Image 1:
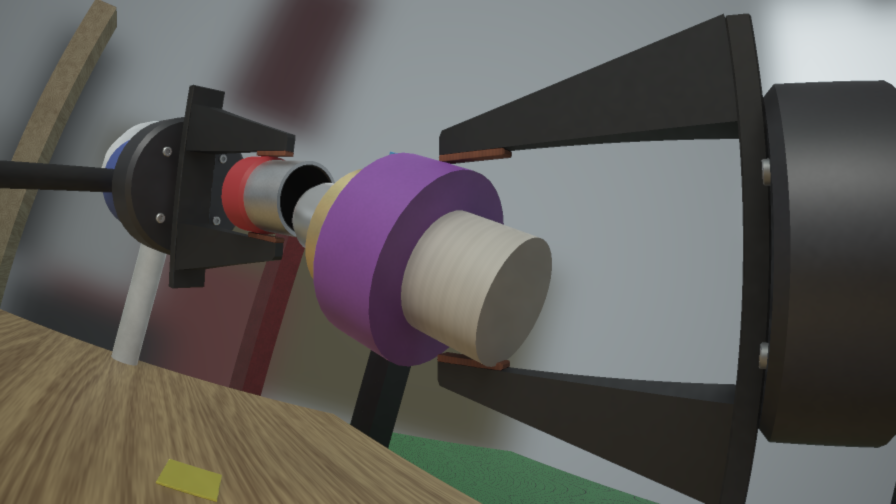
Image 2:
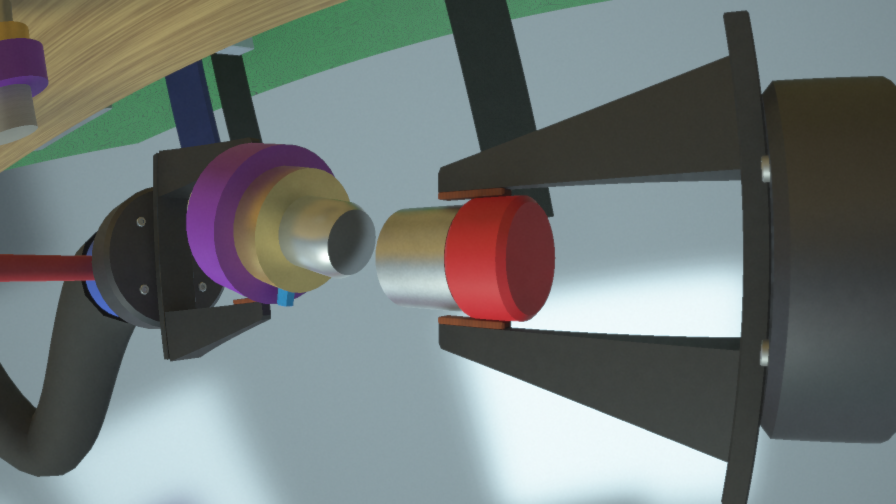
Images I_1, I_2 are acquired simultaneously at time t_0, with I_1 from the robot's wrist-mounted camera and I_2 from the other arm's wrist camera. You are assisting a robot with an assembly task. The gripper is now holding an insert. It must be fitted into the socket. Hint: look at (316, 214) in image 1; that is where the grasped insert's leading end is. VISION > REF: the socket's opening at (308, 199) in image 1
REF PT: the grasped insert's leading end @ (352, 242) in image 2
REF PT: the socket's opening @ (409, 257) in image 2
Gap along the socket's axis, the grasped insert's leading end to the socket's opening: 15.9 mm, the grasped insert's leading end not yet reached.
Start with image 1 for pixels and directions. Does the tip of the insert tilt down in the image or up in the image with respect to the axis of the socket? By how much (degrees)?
11° up
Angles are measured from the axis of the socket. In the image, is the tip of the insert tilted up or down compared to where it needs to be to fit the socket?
up
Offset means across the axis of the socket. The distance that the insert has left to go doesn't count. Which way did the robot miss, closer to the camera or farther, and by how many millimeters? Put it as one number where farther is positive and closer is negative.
-8.2 mm
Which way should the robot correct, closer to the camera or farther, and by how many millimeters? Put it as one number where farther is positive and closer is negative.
+8.2 mm
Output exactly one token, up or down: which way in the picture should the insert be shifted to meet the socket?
up
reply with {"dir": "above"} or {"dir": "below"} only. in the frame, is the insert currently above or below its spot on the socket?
{"dir": "below"}
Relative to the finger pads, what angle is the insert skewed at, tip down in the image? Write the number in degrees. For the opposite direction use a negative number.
-18
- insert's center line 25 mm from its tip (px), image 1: (364, 236)
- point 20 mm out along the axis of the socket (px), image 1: (343, 203)
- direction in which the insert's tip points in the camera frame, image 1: [-0.77, -0.32, 0.55]
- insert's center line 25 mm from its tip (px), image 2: (303, 230)
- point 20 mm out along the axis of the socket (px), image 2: (362, 257)
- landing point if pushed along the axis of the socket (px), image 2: (390, 241)
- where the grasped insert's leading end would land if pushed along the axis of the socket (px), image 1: (289, 210)
